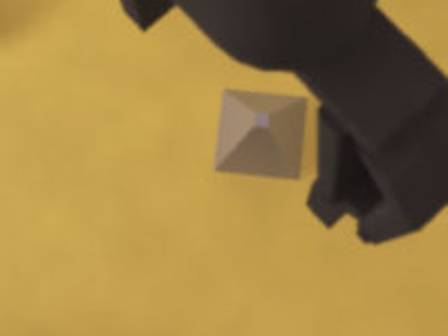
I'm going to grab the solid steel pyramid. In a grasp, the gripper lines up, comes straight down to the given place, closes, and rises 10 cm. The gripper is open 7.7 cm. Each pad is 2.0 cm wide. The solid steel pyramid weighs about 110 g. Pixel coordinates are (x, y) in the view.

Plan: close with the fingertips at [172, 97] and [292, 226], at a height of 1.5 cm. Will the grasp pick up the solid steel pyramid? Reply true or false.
false
